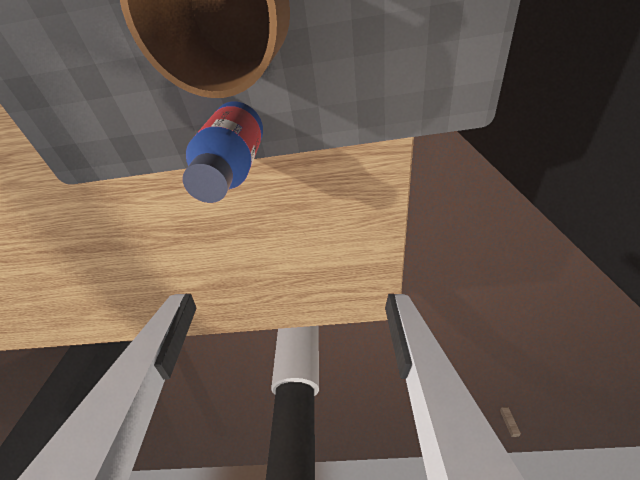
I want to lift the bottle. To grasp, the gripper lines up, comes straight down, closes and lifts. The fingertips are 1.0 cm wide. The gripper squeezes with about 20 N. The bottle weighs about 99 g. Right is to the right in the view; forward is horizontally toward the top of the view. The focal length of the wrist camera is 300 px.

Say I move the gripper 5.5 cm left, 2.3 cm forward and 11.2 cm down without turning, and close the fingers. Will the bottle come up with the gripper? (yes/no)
no

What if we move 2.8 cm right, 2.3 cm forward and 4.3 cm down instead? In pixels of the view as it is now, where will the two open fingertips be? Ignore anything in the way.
(270, 197) and (436, 197)

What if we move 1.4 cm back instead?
(202, 320) and (382, 320)

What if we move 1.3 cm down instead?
(203, 277) and (380, 277)

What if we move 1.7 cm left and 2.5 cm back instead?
(171, 335) and (341, 334)
